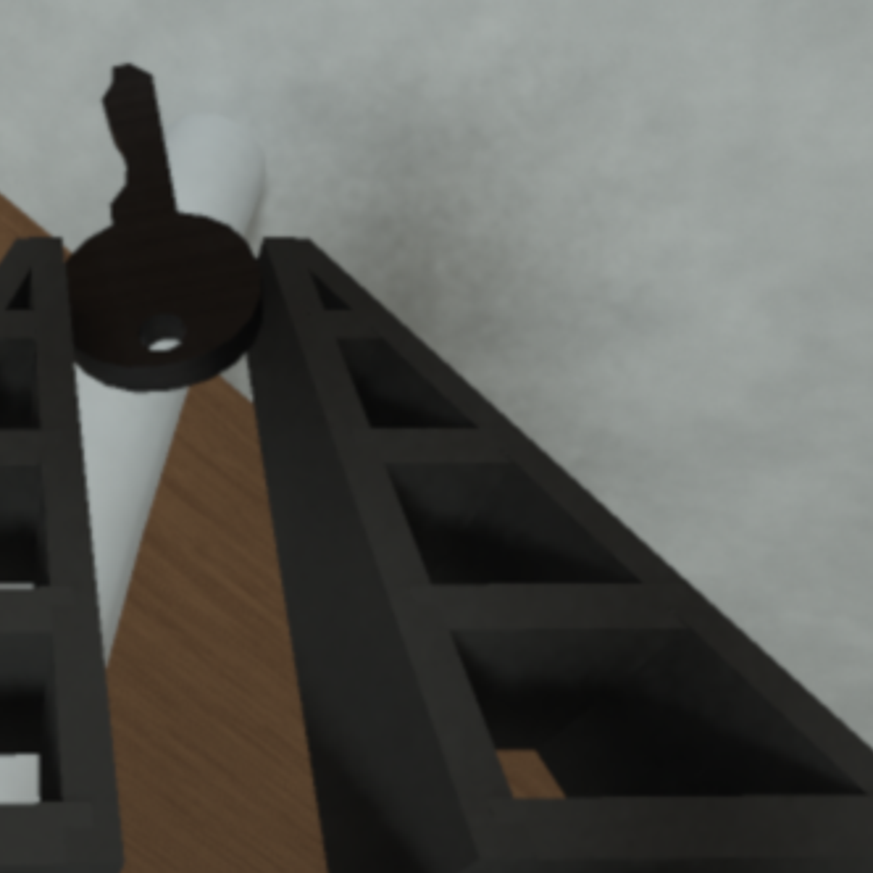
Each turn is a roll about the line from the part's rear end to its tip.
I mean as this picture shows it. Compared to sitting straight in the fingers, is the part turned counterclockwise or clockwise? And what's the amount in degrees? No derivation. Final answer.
counterclockwise, 15°
